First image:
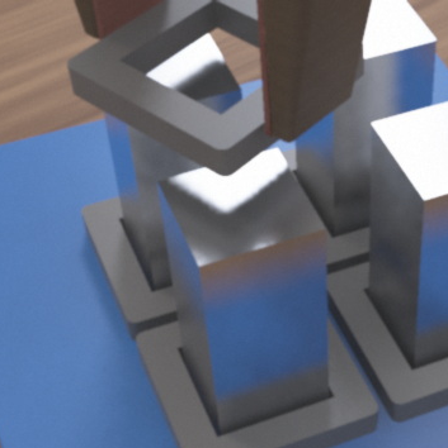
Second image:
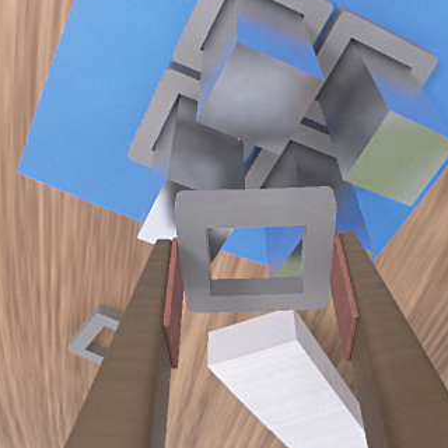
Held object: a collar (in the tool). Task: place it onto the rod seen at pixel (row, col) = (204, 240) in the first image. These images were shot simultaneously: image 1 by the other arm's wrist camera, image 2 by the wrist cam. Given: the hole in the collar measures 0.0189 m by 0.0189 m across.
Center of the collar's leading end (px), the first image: (220, 83)
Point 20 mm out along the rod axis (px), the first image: (229, 85)
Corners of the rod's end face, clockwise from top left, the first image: (156, 181), (277, 148), (325, 228), (198, 266)
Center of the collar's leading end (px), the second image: (255, 246)
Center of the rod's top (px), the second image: (321, 268)
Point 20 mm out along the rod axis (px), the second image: (334, 336)
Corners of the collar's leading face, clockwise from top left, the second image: (175, 189), (333, 184), (323, 291), (188, 295)
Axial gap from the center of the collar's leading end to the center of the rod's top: 5.3 mm
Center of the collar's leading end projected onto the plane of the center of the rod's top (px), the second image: (254, 229)
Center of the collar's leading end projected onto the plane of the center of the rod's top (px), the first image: (223, 112)
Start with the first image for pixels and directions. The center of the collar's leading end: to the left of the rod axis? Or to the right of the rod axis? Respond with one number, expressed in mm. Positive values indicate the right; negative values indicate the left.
-1.1
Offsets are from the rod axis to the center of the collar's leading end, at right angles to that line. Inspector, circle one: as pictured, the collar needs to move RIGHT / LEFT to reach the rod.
Right
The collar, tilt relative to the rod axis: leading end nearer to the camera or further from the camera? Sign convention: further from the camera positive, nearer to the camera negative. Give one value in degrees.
-0.4
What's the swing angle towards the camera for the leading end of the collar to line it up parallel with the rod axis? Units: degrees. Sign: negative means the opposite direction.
-0.4
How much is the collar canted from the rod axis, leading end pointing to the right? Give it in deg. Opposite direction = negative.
0.7
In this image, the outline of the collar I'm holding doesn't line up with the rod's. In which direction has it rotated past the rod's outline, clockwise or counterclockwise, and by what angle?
Counterclockwise, 27.6°.
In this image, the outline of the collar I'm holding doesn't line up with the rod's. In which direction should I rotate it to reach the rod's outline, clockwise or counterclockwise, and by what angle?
Clockwise, 27.6°.
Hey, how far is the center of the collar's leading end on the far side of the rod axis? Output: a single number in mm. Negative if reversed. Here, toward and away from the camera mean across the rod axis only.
19.6
